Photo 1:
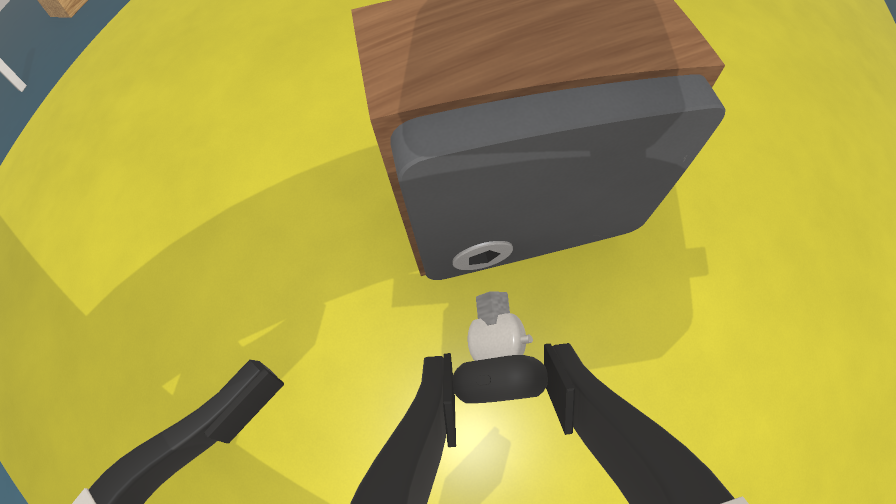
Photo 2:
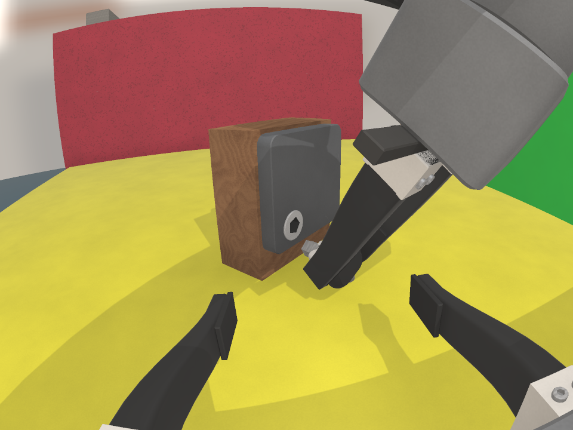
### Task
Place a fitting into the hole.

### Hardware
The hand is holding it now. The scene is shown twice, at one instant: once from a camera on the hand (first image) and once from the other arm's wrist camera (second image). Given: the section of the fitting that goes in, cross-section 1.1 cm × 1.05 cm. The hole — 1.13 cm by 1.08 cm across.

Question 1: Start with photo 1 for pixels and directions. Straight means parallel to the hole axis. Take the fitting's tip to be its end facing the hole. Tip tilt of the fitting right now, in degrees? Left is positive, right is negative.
-9.2°

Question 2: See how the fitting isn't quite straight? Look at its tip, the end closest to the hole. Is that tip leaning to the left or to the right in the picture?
Right

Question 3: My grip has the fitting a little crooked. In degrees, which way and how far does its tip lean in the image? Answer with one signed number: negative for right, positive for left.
-9.2°

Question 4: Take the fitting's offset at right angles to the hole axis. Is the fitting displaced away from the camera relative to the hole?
Yes

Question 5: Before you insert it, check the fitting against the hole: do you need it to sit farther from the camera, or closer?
Closer

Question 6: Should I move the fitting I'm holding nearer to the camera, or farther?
I should move it nearer.
